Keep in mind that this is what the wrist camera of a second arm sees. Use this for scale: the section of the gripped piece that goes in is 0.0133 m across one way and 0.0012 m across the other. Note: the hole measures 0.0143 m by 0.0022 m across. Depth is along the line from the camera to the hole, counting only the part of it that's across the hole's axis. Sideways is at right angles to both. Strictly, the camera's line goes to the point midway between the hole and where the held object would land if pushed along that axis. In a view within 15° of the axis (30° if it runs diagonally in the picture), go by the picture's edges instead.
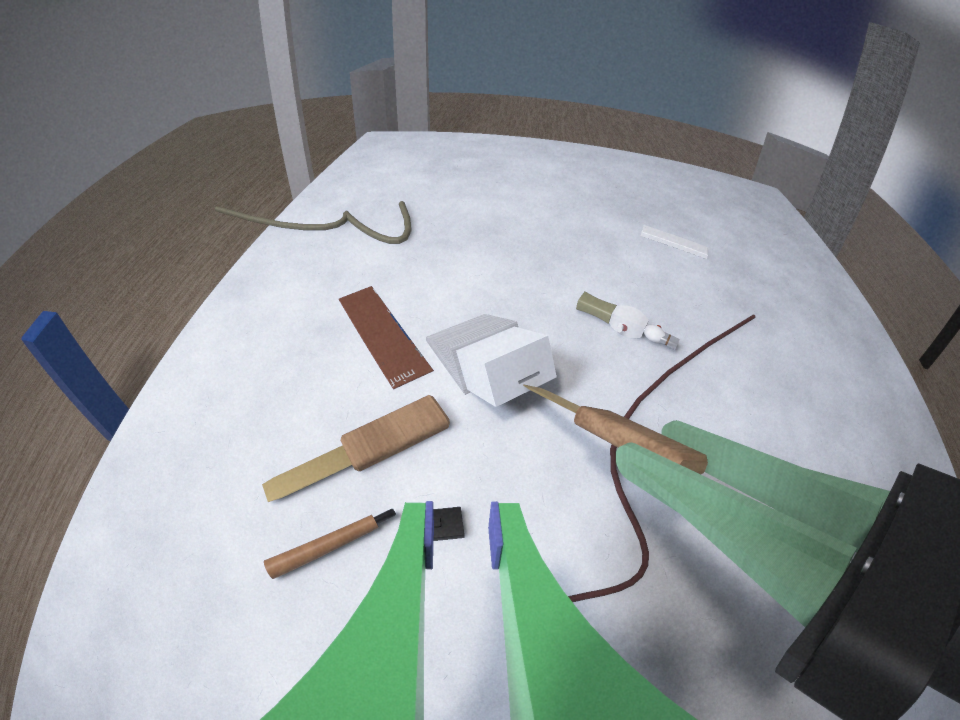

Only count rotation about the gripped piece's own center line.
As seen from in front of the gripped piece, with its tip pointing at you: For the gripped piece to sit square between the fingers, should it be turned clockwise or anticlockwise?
clockwise

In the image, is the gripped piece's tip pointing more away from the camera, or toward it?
away
